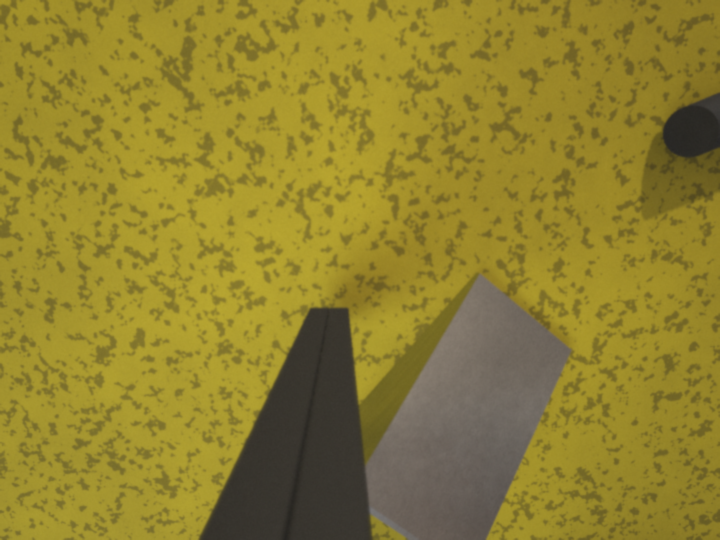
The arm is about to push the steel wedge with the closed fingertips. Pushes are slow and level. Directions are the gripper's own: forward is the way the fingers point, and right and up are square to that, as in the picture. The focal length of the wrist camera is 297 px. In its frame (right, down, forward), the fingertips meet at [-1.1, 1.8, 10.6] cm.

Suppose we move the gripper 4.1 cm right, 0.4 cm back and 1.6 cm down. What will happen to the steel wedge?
It slides, and turns clockwise by about 25° (seen from above).
